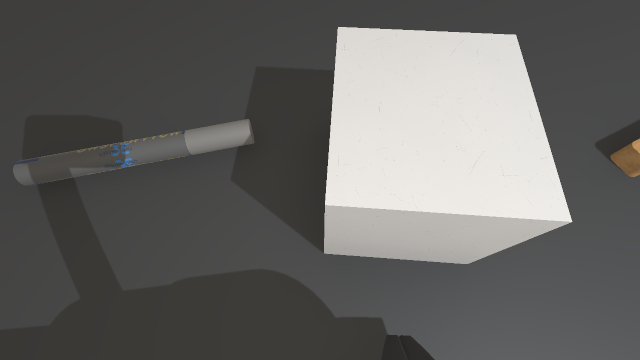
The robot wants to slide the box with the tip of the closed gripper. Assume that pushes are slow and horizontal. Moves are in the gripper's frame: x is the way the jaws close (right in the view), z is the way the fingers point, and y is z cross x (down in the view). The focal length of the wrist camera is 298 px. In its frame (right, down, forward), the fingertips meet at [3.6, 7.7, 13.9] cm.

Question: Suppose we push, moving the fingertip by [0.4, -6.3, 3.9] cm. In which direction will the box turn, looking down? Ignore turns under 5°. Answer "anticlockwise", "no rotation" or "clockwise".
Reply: no rotation
